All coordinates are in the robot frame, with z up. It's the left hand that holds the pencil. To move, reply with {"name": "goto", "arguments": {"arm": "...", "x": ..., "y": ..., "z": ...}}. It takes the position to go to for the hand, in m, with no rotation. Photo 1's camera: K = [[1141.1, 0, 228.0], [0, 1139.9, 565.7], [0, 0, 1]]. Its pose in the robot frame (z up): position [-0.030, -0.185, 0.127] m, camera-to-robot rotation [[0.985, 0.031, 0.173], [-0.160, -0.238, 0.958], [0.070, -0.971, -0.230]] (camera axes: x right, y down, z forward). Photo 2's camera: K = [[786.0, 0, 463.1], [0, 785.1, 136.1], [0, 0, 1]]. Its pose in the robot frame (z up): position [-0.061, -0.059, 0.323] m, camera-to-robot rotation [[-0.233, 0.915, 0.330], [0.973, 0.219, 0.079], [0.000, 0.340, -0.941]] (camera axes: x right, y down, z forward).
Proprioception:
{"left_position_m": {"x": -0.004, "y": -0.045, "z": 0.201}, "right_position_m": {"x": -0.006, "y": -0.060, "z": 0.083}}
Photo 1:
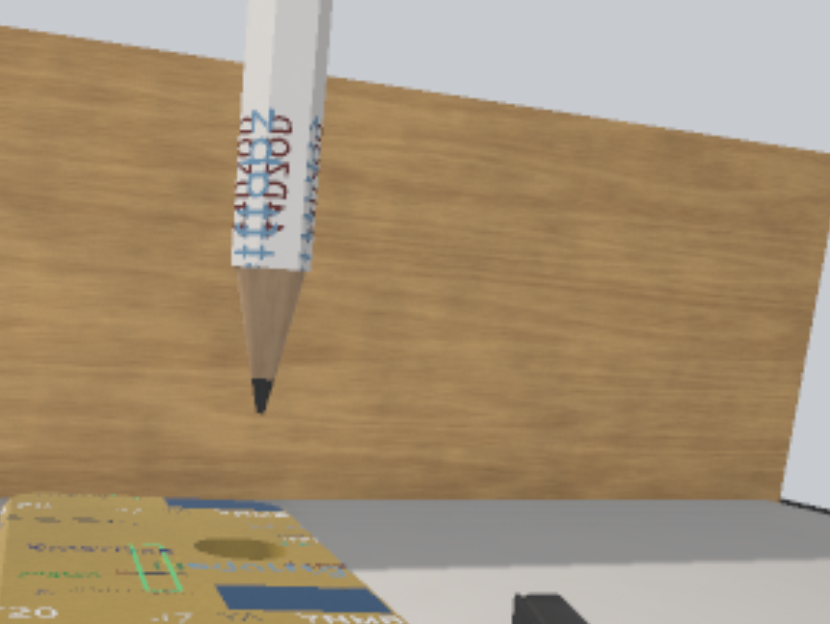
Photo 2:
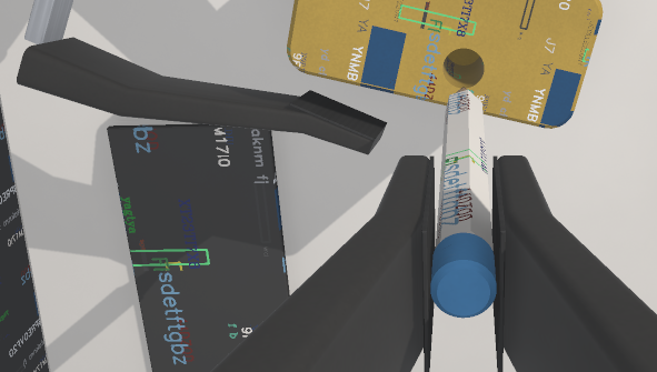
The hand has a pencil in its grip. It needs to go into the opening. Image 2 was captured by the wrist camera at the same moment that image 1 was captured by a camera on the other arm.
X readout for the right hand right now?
-0.006 m

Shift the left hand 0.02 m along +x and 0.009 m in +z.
{"name": "goto", "arguments": {"arm": "left", "x": 0.016, "y": -0.045, "z": 0.210}}

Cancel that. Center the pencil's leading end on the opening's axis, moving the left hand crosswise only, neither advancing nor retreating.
{"name": "goto", "arguments": {"arm": "left", "x": -0.005, "y": -0.045, "z": 0.201}}
